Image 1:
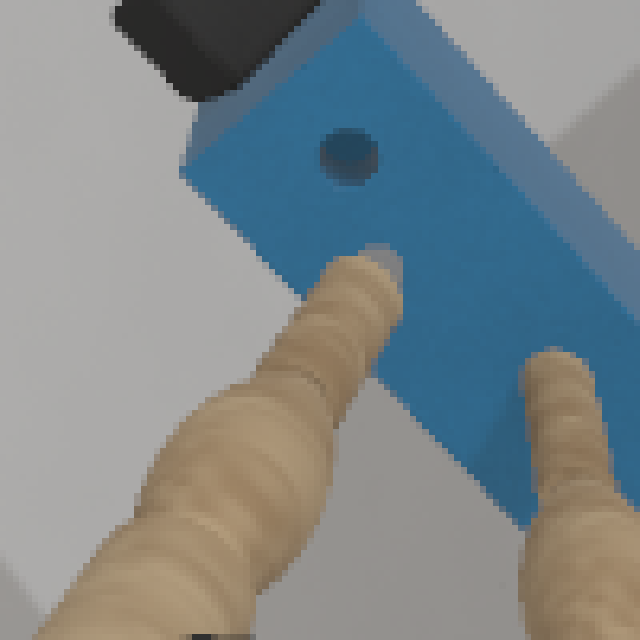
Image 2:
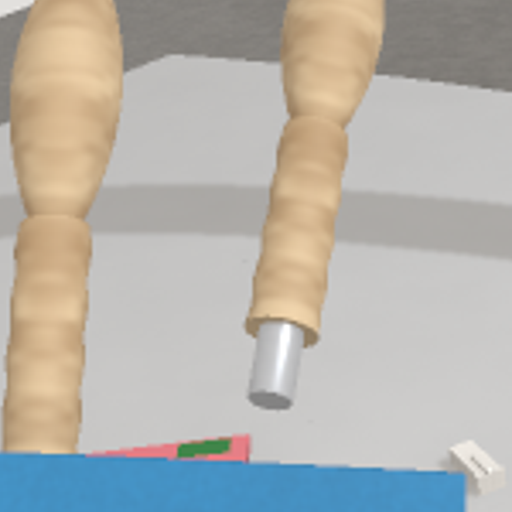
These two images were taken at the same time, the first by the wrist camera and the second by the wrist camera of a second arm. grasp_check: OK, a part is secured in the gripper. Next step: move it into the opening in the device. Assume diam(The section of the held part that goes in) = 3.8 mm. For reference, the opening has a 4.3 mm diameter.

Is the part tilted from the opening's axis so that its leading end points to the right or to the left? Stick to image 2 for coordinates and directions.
Left
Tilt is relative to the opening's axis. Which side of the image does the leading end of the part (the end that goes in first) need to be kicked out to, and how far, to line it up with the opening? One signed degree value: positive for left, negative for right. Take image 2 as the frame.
-8°
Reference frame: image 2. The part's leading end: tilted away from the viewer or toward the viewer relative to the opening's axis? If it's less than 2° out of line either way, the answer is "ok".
Toward
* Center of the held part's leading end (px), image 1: (378, 269)
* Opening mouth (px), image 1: (348, 158)
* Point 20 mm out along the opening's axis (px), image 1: (343, 251)
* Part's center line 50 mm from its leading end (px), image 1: (183, 575)
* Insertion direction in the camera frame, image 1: [-0.03, -0.44, 0.90]
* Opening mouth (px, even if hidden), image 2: (347, 487)
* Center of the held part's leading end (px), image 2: (269, 401)
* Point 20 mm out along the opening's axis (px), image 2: (348, 245)
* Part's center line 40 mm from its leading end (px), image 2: (334, 21)
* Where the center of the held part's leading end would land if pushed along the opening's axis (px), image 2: (267, 489)
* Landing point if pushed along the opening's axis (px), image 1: (379, 236)
